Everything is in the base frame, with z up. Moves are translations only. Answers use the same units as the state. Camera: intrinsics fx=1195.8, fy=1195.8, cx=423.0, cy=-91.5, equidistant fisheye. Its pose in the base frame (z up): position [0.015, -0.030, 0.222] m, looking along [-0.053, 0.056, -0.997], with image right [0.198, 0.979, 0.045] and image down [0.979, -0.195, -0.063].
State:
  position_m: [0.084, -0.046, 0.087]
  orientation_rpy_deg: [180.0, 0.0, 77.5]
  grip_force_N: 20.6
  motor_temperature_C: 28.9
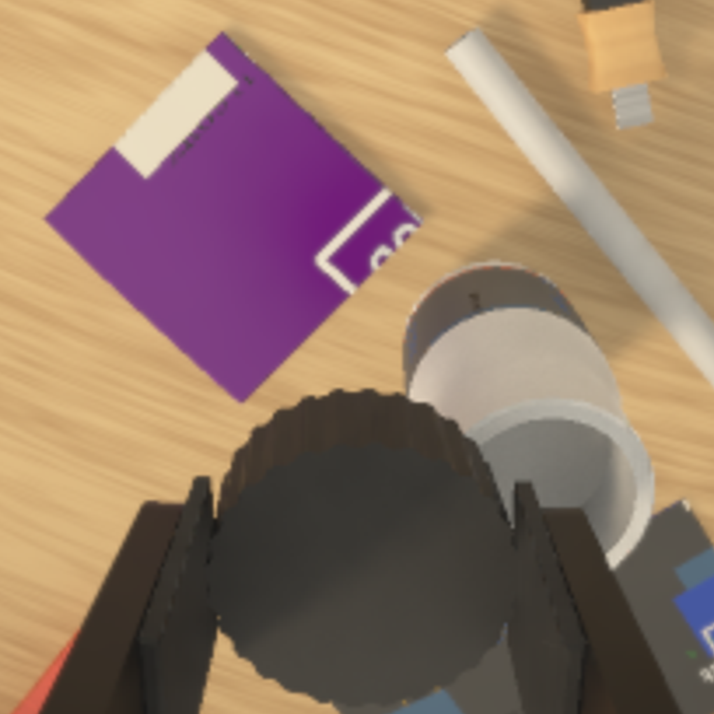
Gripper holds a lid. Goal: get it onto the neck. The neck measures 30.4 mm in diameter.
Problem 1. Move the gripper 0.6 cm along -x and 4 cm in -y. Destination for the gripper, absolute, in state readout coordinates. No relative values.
[0.078, -0.086, 0.087]
